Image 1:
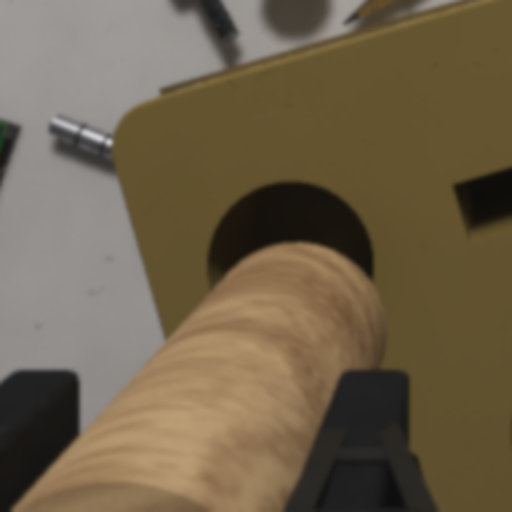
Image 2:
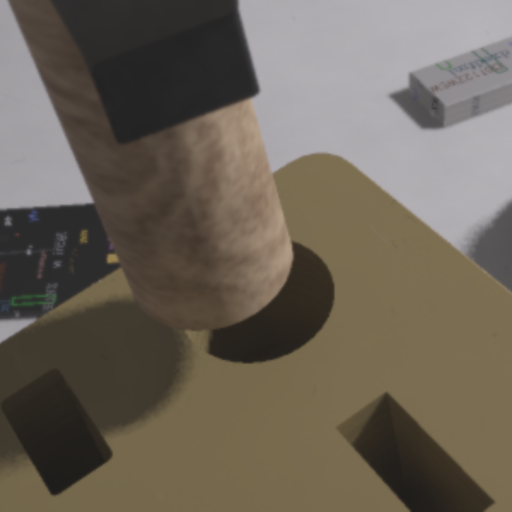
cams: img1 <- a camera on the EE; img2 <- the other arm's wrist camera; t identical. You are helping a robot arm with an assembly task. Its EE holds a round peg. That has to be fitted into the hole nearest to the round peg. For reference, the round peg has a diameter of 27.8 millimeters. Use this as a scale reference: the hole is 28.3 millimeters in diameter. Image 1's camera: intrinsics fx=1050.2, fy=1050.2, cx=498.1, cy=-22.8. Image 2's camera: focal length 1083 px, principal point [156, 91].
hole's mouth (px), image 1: [290, 264]
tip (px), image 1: [296, 333]
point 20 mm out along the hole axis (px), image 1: [265, 299]
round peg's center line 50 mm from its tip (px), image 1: [204, 495]
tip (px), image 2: [210, 262]
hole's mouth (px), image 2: [255, 296]
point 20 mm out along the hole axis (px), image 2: [233, 222]
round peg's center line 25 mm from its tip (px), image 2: [172, 156]
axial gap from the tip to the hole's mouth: 17 mm
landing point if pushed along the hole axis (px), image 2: [230, 325]
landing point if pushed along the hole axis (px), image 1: [314, 301]
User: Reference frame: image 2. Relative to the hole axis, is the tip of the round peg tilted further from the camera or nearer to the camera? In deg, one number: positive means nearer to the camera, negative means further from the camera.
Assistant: +1
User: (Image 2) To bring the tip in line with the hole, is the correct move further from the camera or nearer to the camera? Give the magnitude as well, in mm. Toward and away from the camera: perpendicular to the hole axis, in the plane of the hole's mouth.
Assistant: further, 4 mm
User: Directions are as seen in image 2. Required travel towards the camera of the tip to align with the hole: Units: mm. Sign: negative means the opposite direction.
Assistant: -4
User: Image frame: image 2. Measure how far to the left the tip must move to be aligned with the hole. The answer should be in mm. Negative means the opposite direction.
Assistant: -6
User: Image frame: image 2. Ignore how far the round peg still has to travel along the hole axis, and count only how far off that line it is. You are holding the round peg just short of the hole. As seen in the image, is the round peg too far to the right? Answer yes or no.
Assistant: No
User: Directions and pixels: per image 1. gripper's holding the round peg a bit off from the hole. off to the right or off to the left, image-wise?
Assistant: to the right
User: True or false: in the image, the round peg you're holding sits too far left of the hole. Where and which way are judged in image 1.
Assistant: False
